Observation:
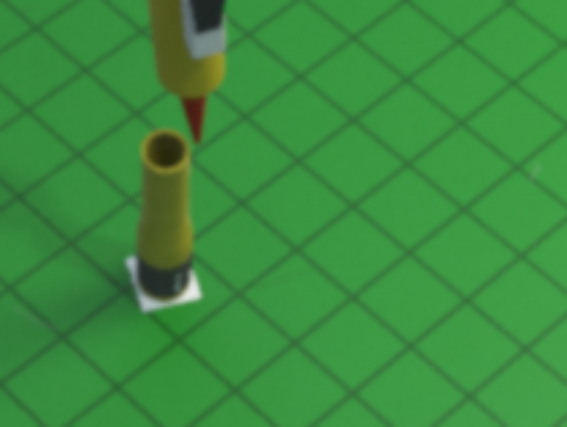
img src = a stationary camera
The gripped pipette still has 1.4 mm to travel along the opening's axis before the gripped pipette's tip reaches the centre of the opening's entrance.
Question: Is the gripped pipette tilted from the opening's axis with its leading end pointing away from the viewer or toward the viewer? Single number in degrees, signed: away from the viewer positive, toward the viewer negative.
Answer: -4
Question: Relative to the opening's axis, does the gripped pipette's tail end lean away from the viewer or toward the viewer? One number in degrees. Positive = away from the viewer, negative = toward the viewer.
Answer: 4
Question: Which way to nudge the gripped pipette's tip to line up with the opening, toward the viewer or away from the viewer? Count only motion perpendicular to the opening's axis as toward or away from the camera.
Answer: Toward
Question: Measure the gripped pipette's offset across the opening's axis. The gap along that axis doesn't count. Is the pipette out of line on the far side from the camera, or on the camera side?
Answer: On the far side from the camera, 3 mm.
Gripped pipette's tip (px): [197, 141]
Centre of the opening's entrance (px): [165, 150]
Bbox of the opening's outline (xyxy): [145, 132, 185, 168]
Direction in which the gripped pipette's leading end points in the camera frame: [-0.01, 0.35, 0.94]
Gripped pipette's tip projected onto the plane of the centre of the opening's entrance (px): [197, 144]
